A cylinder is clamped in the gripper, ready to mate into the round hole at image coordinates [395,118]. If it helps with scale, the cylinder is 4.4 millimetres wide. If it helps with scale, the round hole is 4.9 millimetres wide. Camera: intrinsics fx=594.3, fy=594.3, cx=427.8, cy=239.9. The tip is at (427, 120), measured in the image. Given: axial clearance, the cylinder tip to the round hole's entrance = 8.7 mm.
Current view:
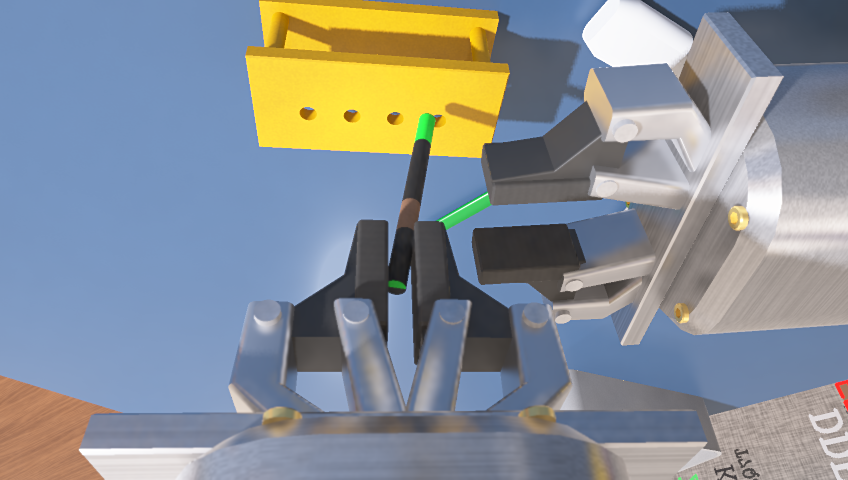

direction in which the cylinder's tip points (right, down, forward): [0.11, -0.71, 0.69]

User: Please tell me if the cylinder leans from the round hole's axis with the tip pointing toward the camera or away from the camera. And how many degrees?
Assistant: away, 6°
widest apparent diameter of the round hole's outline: 17 px
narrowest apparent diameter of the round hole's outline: 13 px

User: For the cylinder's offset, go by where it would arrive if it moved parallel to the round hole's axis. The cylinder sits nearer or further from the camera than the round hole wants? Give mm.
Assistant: Nearer, 6.6 mm.

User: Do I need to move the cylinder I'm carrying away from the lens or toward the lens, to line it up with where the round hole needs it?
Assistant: I need to move it away from the lens.

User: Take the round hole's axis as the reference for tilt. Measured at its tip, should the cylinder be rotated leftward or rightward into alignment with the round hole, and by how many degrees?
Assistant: Leftward, 8°

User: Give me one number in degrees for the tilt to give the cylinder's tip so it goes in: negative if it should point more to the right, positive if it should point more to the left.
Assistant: +8°

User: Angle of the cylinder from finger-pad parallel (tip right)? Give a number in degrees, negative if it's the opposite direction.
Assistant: 9
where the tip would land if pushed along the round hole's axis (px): (426, 99)
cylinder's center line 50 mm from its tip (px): (401, 255)
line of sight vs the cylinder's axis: 35°
